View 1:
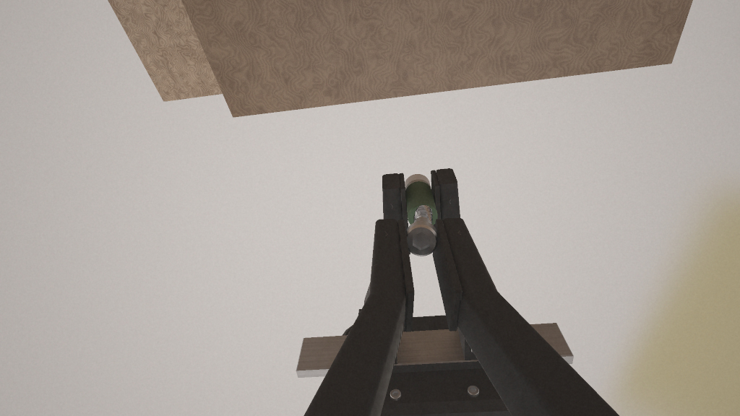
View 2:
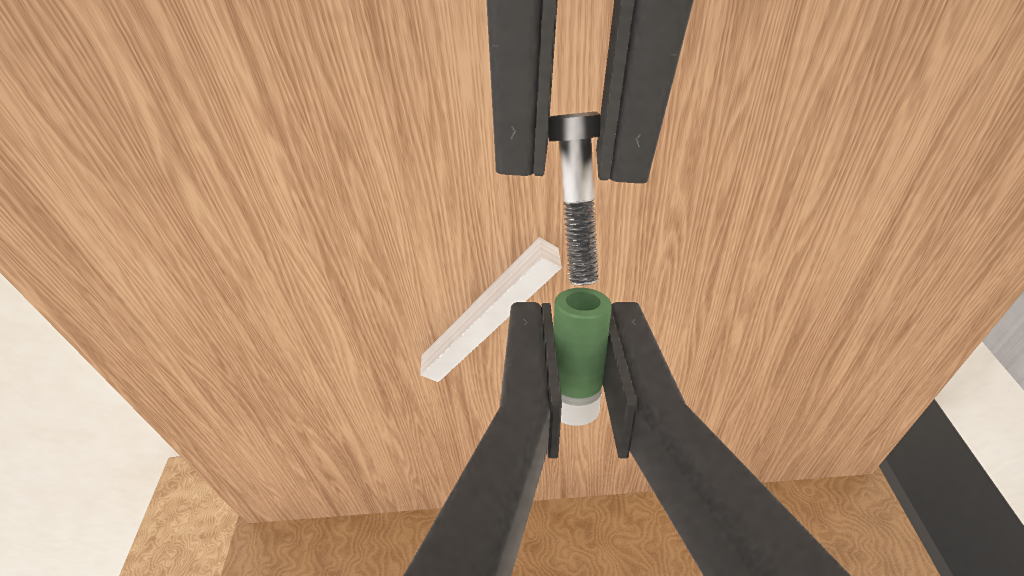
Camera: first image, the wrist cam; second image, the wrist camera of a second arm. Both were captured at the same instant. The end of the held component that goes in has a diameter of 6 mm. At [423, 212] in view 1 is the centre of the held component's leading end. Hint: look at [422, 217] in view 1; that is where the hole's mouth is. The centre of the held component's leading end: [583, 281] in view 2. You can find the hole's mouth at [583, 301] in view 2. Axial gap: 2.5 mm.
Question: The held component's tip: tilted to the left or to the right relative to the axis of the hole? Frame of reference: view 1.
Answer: Right
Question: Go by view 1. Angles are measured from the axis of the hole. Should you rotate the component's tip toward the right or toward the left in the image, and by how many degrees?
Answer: Toward the left, 4°
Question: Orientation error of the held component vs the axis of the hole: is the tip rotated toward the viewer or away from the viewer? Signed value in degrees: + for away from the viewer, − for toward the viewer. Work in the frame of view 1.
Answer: 15
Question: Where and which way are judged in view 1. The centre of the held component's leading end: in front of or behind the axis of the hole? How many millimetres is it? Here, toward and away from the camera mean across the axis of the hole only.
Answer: 3.2 mm in front
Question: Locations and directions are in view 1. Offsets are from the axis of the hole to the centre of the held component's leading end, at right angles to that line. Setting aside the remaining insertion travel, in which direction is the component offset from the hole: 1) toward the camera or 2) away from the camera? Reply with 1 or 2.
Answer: 1
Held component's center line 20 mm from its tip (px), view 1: [422, 229]
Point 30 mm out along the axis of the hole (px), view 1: [431, 268]
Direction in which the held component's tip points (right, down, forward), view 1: [0.16, -0.24, 0.96]
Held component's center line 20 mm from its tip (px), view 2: [577, 175]
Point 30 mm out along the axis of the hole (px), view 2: [596, 143]
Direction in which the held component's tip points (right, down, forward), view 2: [0.10, 0.95, 0.28]
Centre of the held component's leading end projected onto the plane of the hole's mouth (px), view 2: [582, 292]
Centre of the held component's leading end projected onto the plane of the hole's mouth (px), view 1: [423, 209]
